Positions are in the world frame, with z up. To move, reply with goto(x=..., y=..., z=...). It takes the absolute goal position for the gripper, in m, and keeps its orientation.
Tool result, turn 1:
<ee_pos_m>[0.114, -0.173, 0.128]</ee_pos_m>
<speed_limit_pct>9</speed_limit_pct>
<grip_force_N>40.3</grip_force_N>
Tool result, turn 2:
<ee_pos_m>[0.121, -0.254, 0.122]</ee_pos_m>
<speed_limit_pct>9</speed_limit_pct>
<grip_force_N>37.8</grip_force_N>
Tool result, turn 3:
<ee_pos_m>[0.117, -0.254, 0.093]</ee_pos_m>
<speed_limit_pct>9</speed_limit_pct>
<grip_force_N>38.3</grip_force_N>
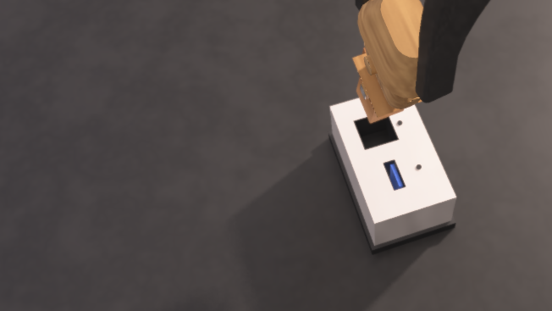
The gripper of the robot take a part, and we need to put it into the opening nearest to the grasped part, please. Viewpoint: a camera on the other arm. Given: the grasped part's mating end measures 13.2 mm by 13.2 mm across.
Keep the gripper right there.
goto(x=0.117, y=-0.254, z=0.093)
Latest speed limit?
9%
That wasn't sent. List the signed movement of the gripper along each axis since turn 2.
[-0.004, 0.000, -0.029]
